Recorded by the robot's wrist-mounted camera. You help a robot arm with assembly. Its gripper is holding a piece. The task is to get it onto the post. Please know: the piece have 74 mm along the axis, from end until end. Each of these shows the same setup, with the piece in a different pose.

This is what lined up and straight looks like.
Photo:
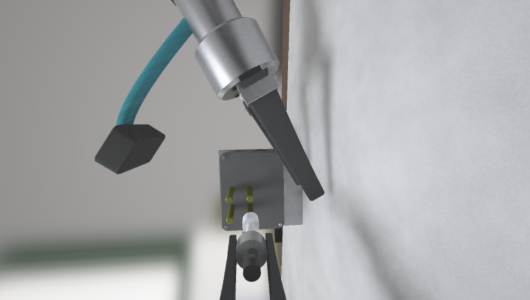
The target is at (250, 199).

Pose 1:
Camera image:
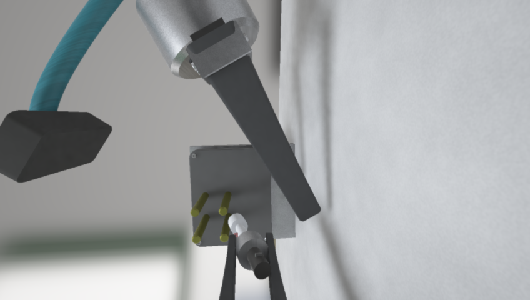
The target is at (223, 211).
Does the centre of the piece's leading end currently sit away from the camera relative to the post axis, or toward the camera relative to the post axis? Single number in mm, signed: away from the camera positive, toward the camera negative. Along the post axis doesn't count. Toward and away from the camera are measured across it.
5

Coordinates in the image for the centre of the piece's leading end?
(236, 221)

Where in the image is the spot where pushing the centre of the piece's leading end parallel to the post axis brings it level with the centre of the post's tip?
(236, 220)

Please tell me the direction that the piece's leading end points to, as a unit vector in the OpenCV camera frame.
[-0.30, -0.05, 0.95]

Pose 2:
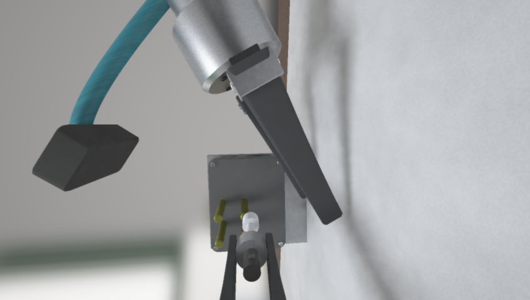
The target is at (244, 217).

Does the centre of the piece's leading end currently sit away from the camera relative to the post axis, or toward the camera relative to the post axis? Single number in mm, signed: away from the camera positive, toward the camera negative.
-2

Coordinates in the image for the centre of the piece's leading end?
(250, 219)

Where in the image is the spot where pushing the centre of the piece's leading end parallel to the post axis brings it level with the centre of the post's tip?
(250, 215)

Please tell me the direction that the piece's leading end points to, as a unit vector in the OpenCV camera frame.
[-0.07, -0.07, 1.00]

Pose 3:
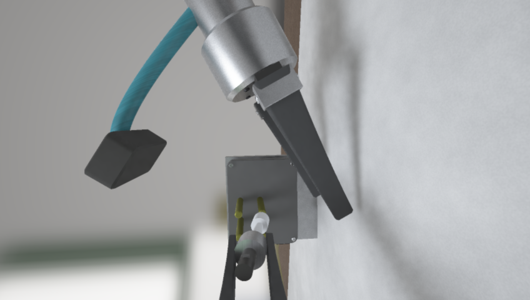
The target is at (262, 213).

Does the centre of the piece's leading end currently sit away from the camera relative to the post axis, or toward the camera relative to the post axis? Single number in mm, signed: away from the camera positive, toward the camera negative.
-6

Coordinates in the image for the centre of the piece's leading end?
(261, 219)

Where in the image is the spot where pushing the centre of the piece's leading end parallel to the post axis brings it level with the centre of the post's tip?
(259, 207)

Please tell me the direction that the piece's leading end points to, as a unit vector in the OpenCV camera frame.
[0.11, -0.06, 0.99]

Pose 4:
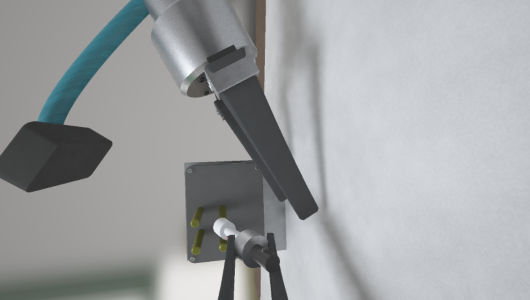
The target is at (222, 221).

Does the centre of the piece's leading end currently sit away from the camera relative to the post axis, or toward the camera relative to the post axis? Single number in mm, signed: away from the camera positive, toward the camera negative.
0

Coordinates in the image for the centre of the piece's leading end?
(221, 225)

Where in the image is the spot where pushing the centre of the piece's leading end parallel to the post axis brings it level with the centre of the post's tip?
(221, 221)

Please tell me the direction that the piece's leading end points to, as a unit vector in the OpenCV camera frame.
[-0.52, 0.01, 0.85]

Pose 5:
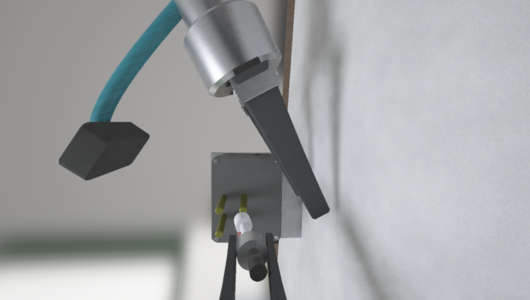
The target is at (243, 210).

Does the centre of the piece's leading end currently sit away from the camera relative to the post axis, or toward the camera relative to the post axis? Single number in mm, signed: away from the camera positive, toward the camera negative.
-3

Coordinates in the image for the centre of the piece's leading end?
(241, 219)

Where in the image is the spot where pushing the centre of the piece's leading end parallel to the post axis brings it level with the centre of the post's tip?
(242, 207)

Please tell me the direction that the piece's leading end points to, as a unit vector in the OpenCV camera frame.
[-0.21, -0.07, 0.98]

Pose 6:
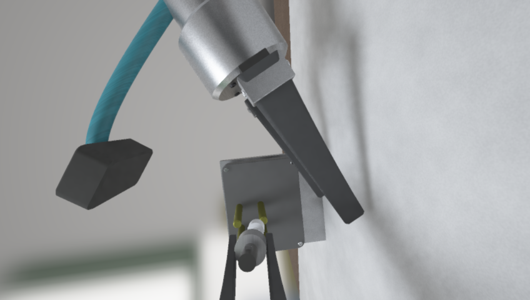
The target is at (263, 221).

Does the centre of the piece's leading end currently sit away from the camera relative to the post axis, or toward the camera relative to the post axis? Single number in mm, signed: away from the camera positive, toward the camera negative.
0

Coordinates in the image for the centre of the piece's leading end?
(256, 226)

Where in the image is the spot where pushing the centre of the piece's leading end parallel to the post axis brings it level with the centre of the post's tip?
(256, 222)

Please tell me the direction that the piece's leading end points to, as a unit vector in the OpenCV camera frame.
[0.03, 0.08, 1.00]

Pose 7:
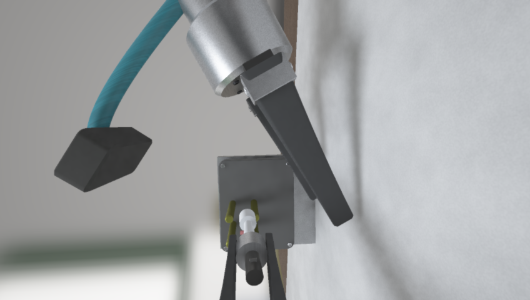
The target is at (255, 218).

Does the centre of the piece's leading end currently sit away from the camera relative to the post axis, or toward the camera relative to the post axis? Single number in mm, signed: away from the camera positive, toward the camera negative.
-7

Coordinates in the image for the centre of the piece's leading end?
(247, 216)

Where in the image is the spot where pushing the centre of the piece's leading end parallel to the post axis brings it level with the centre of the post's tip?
(247, 210)

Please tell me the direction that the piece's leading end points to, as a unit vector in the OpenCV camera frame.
[-0.13, -0.14, 0.98]
